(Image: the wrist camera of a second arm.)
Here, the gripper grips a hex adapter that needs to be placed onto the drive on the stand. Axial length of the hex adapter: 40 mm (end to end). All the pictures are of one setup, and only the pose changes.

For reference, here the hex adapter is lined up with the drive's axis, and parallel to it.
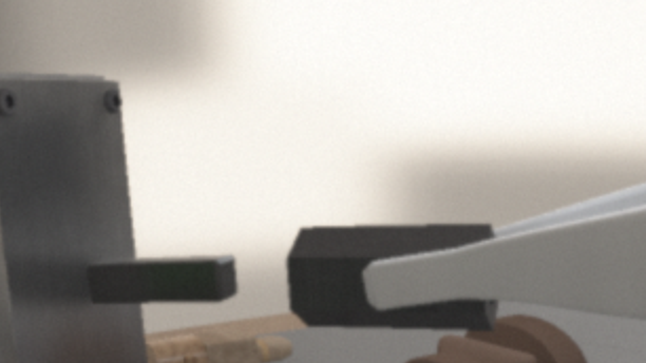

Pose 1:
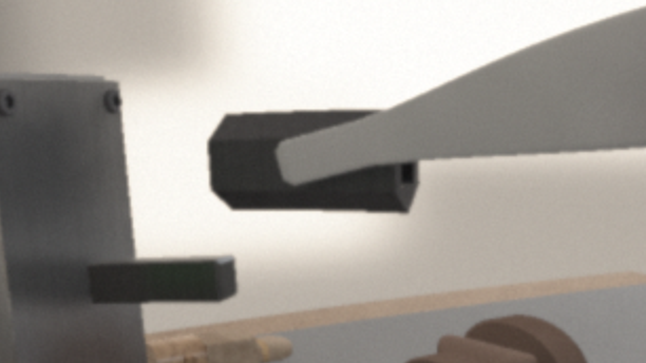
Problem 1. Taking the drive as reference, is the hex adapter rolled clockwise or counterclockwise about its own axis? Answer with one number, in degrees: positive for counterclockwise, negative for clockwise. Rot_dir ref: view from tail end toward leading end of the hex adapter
+3
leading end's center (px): (227, 162)

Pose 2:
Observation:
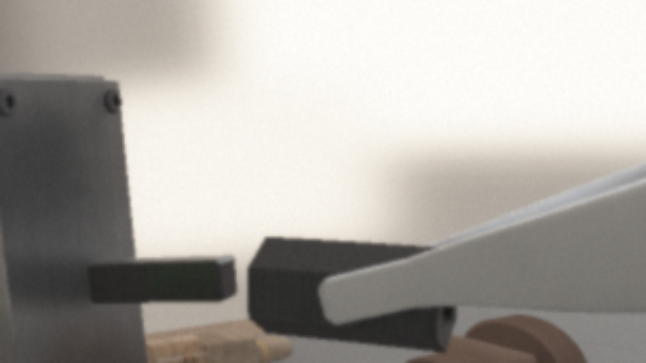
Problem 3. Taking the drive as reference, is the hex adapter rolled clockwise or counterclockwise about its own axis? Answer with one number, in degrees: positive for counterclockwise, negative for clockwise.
0
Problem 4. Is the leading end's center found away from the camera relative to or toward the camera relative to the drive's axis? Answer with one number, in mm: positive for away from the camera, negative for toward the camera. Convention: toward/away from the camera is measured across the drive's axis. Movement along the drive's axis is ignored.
0
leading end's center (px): (264, 285)

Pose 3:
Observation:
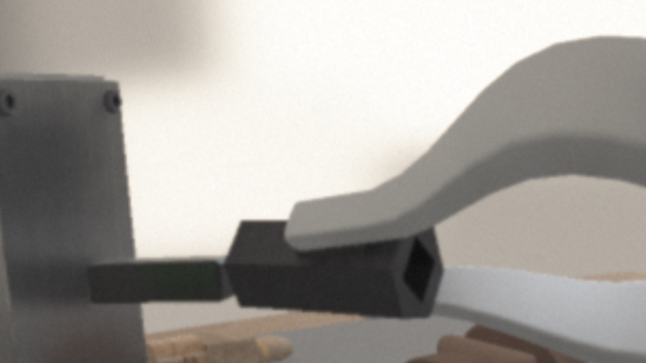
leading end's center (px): (254, 263)

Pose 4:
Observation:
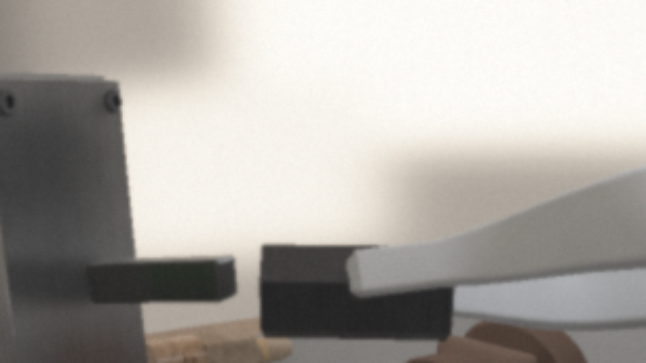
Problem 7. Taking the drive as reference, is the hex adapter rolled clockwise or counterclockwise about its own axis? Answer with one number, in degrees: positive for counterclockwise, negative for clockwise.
+9
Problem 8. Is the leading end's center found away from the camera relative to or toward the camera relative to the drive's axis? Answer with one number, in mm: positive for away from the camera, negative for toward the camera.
0
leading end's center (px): (262, 292)
